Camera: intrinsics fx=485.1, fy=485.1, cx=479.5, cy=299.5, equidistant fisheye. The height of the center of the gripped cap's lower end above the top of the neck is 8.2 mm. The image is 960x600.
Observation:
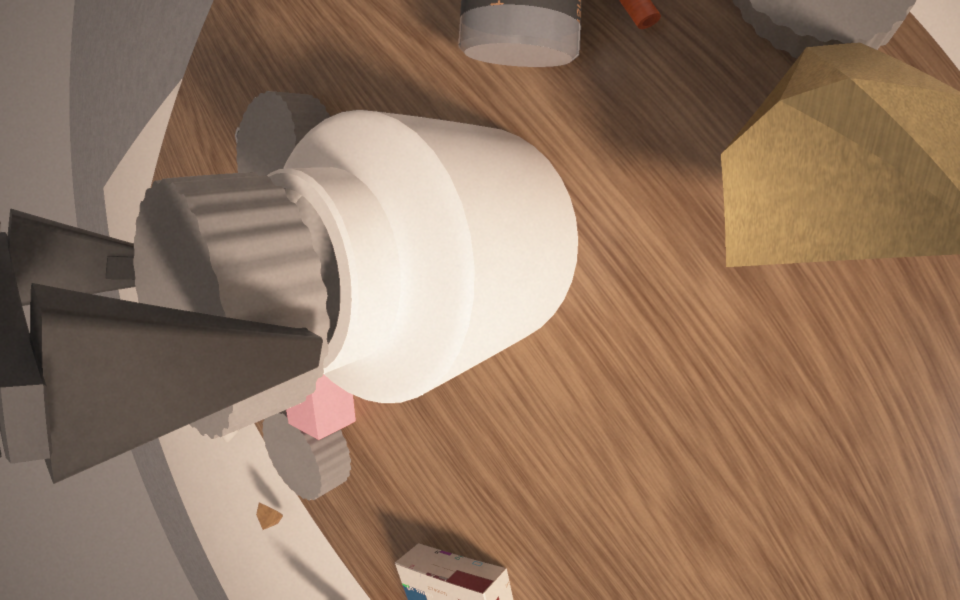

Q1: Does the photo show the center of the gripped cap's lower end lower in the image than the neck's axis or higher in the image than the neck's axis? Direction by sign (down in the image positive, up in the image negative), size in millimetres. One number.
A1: 2.5

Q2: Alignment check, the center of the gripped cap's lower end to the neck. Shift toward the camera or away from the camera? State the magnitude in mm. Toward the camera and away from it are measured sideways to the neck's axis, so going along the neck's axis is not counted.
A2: 1.8 mm toward

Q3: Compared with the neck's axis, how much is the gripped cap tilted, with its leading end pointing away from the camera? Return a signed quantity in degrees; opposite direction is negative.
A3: -0.1

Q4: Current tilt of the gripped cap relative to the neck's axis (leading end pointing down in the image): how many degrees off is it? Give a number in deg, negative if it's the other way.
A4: 0.1
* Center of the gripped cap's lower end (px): (256, 292)
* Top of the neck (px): (285, 275)
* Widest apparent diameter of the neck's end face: 202 px
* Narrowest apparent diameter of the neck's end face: 109 px
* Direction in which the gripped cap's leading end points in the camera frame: [0.55, -0.20, 0.81]
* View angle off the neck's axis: 57.4 degrees
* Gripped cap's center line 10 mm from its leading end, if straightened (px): (220, 300)
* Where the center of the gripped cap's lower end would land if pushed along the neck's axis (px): (283, 285)
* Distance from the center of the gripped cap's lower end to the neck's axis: 3.1 mm
